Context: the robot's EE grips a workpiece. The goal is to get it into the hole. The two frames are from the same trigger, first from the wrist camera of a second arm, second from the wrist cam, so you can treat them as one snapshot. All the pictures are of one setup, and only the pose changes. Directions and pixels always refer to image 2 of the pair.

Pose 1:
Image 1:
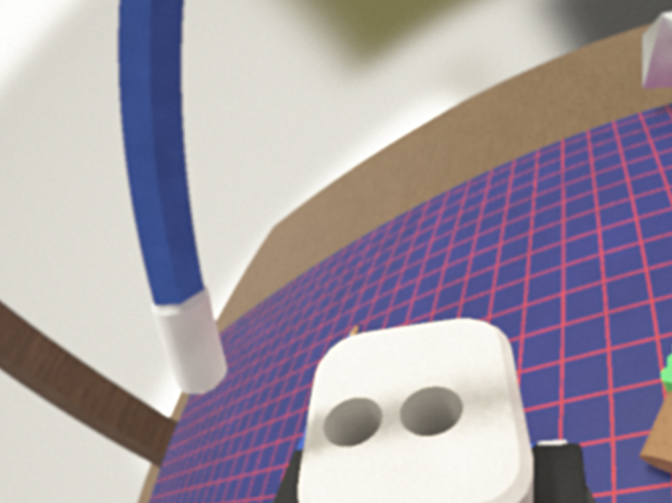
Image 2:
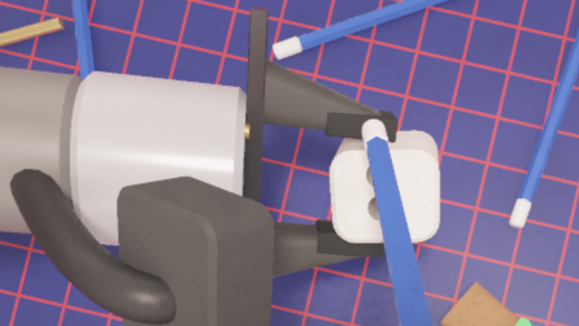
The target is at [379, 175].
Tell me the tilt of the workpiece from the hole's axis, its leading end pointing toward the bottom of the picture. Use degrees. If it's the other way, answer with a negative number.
-12.6
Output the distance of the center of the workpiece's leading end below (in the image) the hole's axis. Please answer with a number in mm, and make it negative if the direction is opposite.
-18.1
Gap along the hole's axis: 13.8 mm

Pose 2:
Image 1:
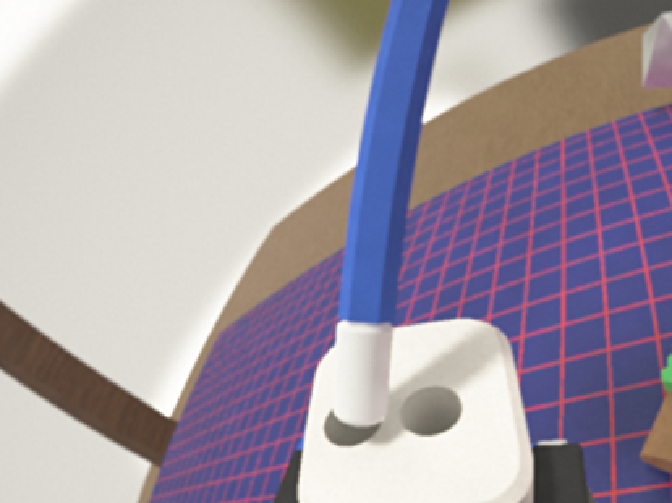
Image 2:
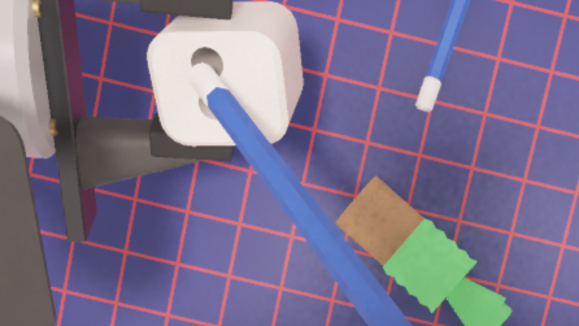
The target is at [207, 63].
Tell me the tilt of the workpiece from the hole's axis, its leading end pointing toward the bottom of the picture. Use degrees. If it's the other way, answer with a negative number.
-13.9
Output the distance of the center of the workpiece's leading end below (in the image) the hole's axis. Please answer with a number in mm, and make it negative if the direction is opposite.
2.2
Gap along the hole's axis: 2.6 mm

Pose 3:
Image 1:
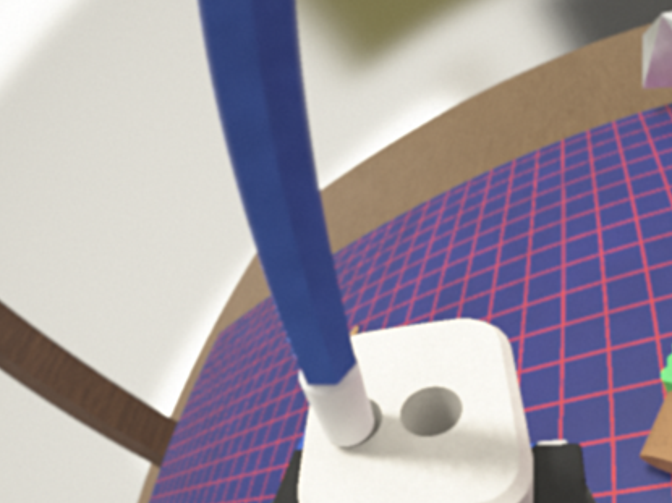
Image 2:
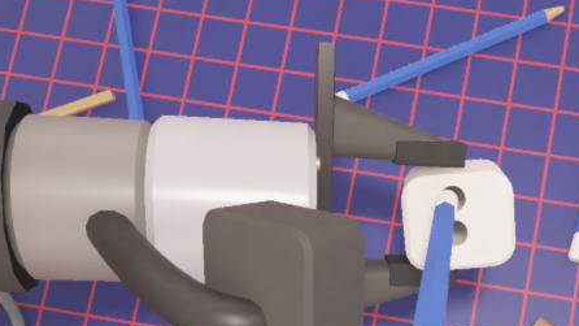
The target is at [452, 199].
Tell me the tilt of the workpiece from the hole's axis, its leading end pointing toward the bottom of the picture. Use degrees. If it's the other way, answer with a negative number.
-6.8
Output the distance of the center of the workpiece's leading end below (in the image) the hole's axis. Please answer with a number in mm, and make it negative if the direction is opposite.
0.2
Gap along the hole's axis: 1.1 mm
